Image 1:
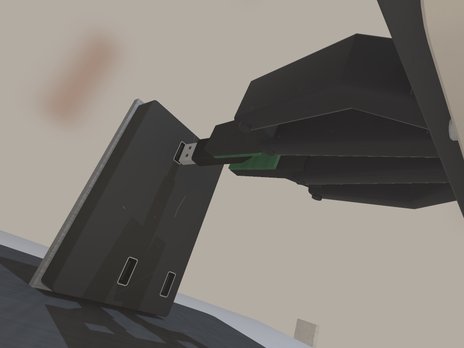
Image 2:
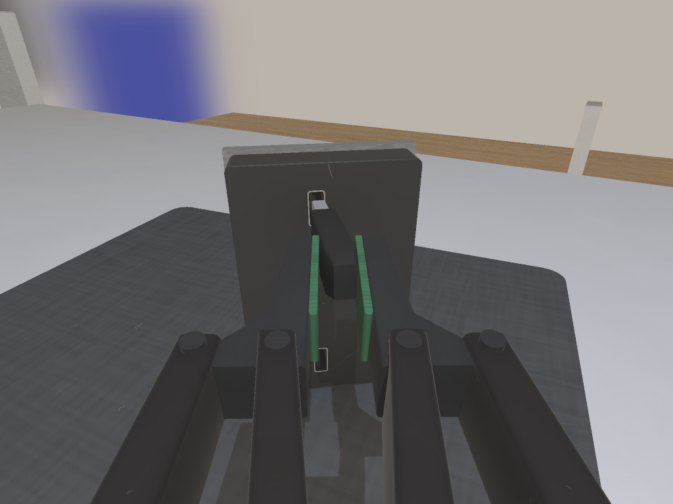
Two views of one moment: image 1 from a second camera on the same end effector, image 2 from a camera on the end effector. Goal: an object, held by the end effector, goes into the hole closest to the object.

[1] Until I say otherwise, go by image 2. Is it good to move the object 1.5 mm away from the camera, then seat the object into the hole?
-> No. That move goes the wrong way. Swing the object's tail end 3° left and 2° away from the camera, pivoting on its tip. Shift the object 1.5 mm toward the camera. Then slide it straight in.
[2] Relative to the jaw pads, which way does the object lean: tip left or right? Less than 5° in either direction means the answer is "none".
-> left
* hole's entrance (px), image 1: (180, 152)
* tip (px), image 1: (184, 154)
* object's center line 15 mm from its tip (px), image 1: (202, 152)
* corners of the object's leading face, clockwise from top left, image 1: (185, 144), (189, 148), (183, 165), (178, 161)
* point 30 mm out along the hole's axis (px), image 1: (216, 148)
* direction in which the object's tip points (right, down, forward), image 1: [-0.80, 0.04, 0.60]
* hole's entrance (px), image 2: (316, 208)
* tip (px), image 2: (318, 216)
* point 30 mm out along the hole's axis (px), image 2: (325, 247)
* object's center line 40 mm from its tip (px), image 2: (339, 268)
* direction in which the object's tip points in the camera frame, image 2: [-0.17, -0.42, 0.89]
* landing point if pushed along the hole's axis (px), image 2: (317, 212)
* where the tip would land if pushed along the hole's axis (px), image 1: (180, 155)
